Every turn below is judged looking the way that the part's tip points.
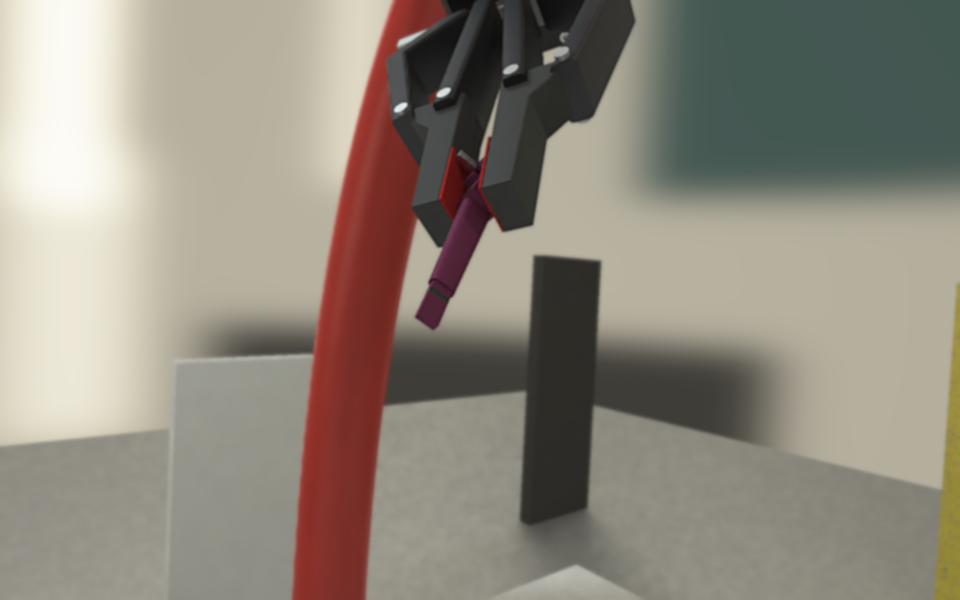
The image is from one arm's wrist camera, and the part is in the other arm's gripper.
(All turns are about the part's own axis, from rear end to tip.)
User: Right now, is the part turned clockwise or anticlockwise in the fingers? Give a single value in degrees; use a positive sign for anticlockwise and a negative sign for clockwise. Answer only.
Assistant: -30
